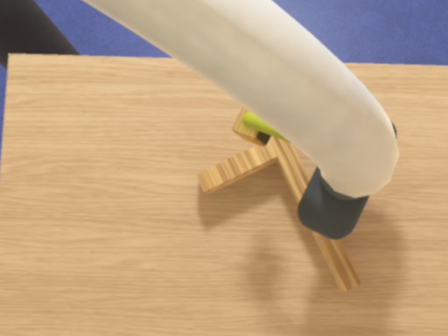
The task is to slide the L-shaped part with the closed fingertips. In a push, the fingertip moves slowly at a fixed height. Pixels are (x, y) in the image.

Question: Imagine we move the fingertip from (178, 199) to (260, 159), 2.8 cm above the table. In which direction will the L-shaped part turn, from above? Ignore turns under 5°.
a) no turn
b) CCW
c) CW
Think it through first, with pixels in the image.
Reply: In the image, it goes mostly right.
The center of mass is at (288, 197).
The push's line passes above the center of mass.
Pushing right, above the center of mass, turns it clockwise.
Answer: c
